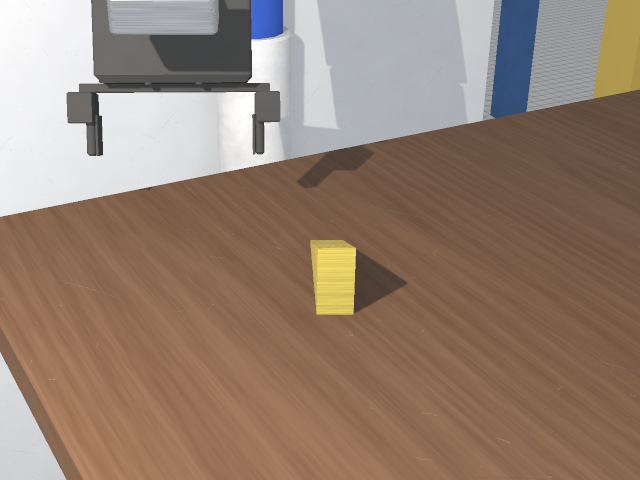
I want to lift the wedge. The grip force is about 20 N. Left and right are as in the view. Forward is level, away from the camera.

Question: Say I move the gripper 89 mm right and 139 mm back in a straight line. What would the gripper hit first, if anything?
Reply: Nothing
